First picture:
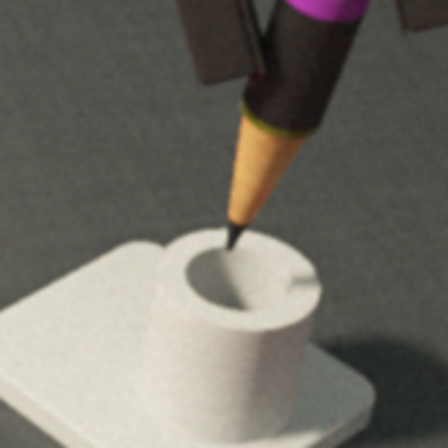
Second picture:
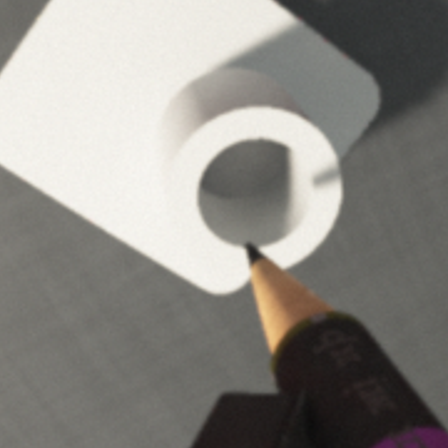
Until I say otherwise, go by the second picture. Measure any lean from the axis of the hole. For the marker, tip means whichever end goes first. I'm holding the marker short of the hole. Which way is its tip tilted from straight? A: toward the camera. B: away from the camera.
A

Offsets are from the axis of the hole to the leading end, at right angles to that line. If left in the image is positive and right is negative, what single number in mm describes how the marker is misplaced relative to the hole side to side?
+6 mm

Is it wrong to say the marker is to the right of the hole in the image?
Yes

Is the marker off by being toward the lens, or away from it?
Away from the lens, 5 mm.

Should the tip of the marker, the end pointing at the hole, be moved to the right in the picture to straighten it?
Yes
